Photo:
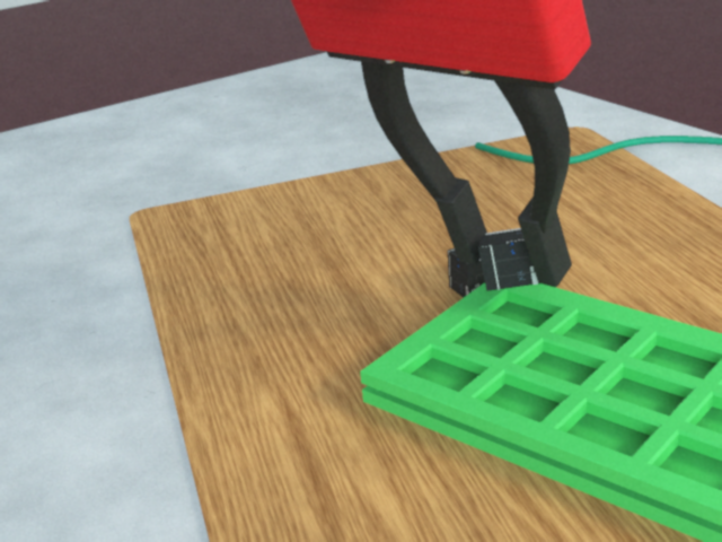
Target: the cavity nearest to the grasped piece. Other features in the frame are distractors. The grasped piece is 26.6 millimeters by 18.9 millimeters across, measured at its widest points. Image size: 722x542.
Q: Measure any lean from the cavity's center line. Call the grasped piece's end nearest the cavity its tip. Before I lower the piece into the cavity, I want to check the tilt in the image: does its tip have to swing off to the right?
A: No
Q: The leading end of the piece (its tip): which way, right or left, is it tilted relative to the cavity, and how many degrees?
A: Right, 8.5°
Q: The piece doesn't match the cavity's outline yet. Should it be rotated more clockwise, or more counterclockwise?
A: It should be rotated more clockwise.
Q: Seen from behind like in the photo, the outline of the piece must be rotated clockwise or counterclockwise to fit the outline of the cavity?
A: clockwise
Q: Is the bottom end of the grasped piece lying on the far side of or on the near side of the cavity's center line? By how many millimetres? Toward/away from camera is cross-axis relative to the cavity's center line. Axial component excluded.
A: far side, 8.4 mm
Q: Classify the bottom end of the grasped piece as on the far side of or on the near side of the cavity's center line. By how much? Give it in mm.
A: far side, 8.4 mm
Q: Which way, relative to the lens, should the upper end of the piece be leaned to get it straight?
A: Toward the lens
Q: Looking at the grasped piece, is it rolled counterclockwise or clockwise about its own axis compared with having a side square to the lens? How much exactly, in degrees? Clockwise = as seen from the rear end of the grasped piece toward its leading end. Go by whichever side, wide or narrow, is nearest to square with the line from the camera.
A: clockwise, 5.5°
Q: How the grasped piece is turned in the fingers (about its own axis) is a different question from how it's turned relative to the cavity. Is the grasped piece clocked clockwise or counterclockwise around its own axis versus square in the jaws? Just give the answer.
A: counterclockwise
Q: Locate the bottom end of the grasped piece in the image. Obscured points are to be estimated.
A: (517, 279)
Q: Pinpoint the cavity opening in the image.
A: (521, 307)
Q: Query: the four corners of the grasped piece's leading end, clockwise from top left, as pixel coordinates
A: (489, 276), (547, 267), (547, 282), (486, 291)
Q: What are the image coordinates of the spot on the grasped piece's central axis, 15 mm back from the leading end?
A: (511, 247)
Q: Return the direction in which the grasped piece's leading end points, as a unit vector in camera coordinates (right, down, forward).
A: [0.21, 0.93, 0.30]
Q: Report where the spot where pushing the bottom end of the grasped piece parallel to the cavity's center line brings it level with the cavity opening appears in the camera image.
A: (518, 298)
